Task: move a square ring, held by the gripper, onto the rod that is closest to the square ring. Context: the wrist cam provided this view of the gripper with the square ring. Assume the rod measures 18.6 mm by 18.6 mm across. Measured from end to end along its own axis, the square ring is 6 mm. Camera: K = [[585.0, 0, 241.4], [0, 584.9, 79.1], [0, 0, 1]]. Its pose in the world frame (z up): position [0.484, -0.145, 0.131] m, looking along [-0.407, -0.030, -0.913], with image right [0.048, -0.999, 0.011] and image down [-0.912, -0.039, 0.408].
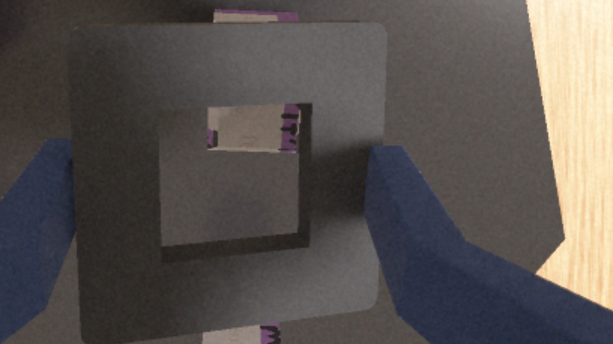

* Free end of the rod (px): (258, 113)
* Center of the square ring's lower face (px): (229, 170)
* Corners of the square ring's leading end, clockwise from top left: (68, 24), (371, 19), (362, 291), (82, 327)
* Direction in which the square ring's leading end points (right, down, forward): [-0.23, -0.15, 0.96]
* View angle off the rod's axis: 27°
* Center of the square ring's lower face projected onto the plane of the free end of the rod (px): (230, 119)

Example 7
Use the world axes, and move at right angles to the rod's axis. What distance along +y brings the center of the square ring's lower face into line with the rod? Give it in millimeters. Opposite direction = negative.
-5.2

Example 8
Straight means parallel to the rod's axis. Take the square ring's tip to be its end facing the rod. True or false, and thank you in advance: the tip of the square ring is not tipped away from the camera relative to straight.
False

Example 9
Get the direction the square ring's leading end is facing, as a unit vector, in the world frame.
[-0.27, 0.21, -0.94]

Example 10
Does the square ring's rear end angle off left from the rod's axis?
No

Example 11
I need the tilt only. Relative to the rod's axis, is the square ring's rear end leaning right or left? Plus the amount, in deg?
Right, 13°

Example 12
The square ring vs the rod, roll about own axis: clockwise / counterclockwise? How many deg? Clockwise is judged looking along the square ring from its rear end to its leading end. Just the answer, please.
Counterclockwise, 1°

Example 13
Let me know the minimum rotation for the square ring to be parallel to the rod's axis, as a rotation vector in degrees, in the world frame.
[-12, -16, 0]

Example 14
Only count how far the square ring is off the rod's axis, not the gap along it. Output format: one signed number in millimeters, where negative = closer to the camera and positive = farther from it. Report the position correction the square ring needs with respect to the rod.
-1.1

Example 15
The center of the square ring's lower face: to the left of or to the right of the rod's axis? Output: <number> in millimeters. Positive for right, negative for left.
-5.3

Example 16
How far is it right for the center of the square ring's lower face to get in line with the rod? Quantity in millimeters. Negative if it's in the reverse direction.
5.3
